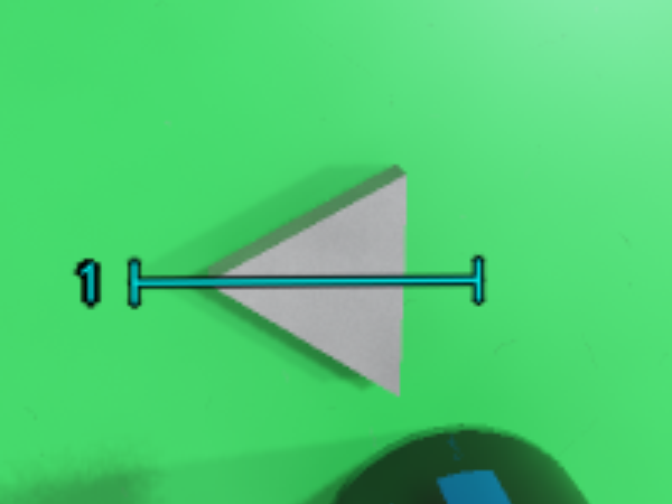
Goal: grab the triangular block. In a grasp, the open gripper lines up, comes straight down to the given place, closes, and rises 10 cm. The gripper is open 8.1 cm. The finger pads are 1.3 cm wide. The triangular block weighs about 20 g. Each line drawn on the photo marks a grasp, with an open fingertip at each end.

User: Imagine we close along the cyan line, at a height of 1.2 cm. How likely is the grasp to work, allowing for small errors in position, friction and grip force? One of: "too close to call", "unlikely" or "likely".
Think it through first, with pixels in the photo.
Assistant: Open fingertips: [134, 282] and [478, 280]
Way in: clear.
The fingers overlap it by 0.6 cm from their tips.
Width at the pads: 4.4 cm
Once gripped, the pads press on it head-on.
Weight: about 20 g
Center of mass: [335, 277], 0.6 cm horizontally from the middle of where it's gripped
The pads can hold that.
Answer: likely
